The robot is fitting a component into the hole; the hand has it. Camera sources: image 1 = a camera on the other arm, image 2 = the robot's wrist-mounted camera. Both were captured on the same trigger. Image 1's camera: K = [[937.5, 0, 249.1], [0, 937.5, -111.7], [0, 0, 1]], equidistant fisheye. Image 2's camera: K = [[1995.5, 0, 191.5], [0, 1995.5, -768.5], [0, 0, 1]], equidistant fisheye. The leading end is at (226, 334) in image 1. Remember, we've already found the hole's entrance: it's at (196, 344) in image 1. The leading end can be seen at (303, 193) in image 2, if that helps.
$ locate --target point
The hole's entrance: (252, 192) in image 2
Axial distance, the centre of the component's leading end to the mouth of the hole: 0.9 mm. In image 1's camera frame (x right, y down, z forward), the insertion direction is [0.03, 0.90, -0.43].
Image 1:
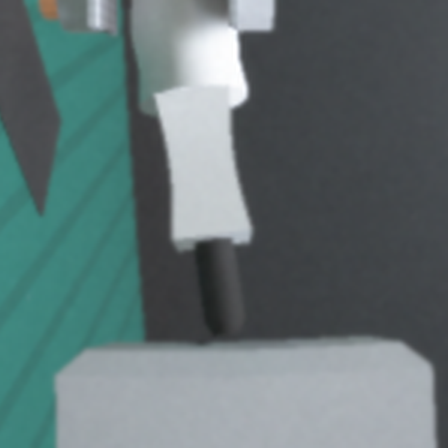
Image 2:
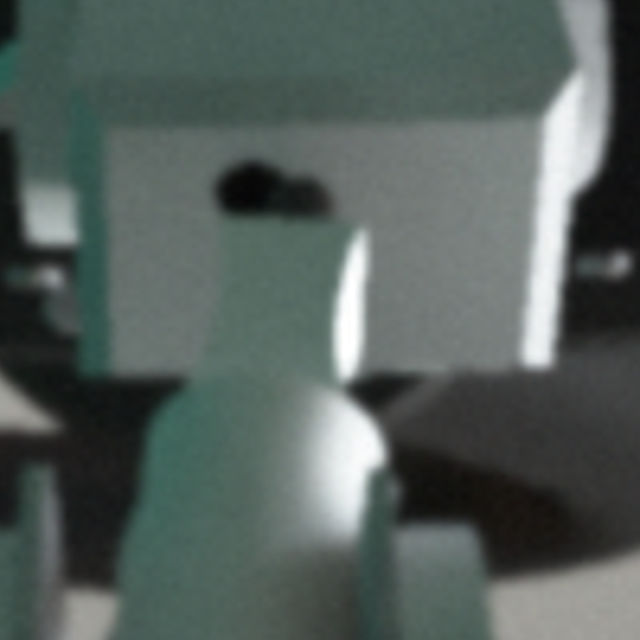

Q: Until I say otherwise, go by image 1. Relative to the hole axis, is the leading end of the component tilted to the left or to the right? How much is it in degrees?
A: 7° right

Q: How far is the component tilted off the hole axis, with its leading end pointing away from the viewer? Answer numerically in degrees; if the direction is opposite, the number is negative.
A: -3

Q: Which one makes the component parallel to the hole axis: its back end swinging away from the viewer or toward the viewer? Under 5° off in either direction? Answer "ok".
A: ok

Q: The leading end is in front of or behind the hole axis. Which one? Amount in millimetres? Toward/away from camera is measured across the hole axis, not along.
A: 0 mm

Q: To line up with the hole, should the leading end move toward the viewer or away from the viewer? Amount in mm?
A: 0 mm
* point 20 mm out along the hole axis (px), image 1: (192, 138)
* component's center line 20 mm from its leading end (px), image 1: (197, 133)
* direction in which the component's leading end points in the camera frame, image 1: [0.15, 0.87, -0.48]
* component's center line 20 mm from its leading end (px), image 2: (270, 415)
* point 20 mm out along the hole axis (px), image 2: (260, 428)
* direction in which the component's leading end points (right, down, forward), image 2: [0.13, -0.11, 0.99]
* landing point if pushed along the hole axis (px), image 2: (302, 184)
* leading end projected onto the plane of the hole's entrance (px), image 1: (227, 343)
